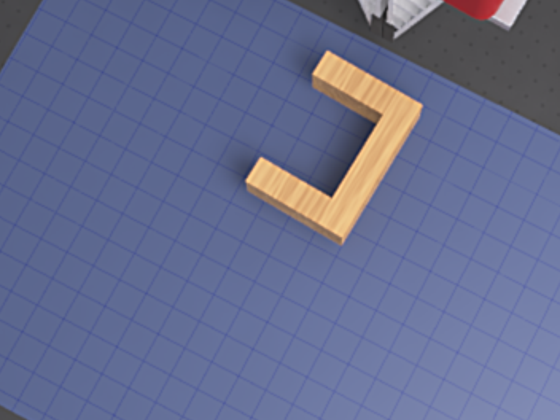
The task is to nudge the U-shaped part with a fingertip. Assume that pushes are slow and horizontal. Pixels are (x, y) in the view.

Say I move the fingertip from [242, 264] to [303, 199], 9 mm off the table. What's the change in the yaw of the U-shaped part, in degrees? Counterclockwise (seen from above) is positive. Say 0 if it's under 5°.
0
